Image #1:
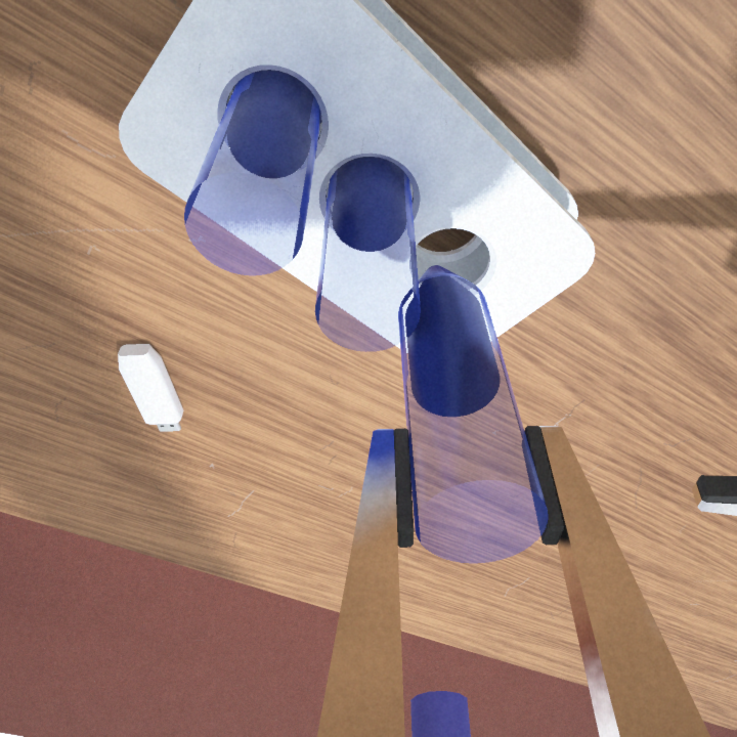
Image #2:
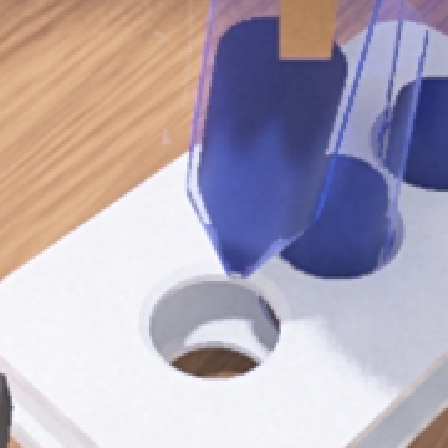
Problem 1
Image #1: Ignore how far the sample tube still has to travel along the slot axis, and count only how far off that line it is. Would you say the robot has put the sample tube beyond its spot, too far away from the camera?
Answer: No
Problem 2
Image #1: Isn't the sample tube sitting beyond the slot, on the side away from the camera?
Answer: No
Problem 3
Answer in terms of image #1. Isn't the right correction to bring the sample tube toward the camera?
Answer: No
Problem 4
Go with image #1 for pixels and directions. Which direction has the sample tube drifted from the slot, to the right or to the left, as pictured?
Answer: It has drifted to the left.
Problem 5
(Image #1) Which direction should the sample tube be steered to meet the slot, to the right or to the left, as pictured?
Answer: It should be steered to the right.
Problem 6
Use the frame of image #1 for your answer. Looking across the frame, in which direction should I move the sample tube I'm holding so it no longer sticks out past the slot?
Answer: To the right.
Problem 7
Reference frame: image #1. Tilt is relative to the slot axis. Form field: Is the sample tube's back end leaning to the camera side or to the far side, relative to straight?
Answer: The back end leans 6.2° to the camera side.
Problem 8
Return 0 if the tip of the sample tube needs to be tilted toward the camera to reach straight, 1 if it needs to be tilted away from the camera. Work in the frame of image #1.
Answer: 0
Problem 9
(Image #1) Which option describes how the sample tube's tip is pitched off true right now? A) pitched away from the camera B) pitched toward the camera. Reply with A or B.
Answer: A
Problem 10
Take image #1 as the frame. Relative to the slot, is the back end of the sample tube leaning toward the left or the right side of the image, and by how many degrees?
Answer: Toward the right side, 2.1 degrees
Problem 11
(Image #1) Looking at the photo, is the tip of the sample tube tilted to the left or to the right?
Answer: To the left.
